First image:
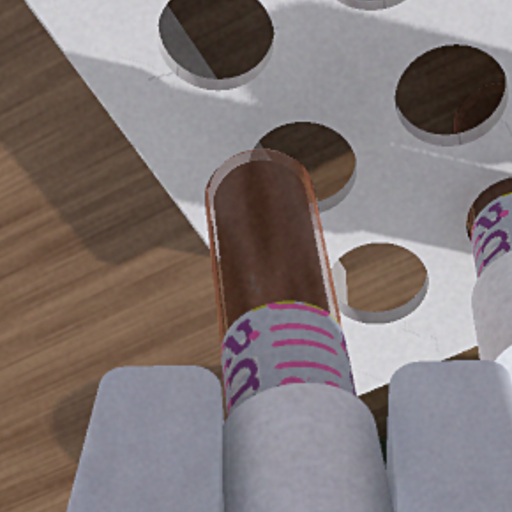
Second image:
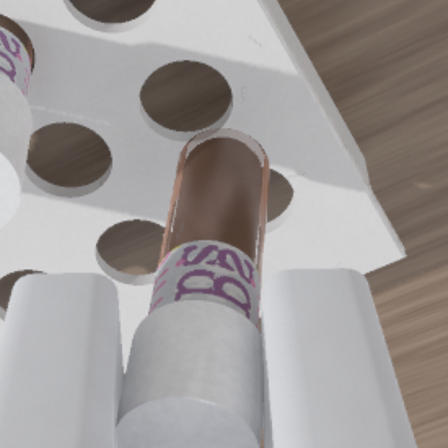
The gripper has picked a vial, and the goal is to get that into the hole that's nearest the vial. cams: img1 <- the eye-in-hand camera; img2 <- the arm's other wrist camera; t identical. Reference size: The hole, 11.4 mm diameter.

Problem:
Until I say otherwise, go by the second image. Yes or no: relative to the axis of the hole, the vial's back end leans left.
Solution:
Yes

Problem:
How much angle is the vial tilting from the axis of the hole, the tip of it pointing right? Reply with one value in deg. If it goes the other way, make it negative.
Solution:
+6

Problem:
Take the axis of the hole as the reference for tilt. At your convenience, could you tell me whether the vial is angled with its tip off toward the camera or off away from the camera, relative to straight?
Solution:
Away

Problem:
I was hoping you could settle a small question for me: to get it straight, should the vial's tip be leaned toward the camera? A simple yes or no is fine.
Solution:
Yes

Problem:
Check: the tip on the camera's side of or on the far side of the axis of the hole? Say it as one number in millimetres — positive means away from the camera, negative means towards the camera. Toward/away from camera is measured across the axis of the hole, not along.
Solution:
+3.3
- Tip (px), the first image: (258, 190)
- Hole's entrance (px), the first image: (302, 169)
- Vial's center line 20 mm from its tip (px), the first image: (279, 325)
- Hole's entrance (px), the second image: (185, 102)
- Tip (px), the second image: (224, 164)
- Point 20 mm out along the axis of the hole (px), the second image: (187, 200)
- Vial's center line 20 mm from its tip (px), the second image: (210, 265)
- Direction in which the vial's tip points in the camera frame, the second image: [0.09, -0.65, 0.76]
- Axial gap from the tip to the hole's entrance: 8.6 mm
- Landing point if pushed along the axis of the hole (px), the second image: (222, 124)
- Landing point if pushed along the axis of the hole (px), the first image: (259, 143)
